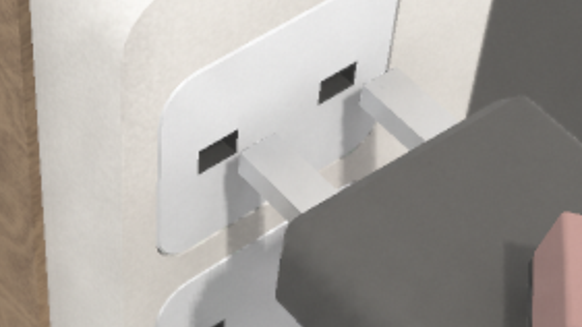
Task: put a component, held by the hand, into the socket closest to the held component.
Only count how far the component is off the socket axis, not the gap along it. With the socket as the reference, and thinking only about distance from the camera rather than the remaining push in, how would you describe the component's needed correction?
Closer to the camera
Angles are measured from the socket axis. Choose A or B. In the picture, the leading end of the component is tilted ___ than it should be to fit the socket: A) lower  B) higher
B
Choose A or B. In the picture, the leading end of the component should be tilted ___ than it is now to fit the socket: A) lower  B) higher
A
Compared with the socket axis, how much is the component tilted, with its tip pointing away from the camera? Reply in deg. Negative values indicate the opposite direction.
-1.3
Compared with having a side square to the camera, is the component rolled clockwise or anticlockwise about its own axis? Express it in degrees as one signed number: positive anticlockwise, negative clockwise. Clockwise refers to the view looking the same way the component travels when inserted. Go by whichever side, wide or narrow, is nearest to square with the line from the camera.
-35.5
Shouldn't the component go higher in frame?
No
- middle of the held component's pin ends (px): [316, 116]
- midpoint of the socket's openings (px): [278, 117]
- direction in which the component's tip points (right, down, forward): [-0.61, -0.66, 0.43]
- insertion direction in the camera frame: [-0.63, -0.62, 0.46]
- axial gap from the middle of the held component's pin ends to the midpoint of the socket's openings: 3.3 mm
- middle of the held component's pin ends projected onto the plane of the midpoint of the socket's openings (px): [300, 103]
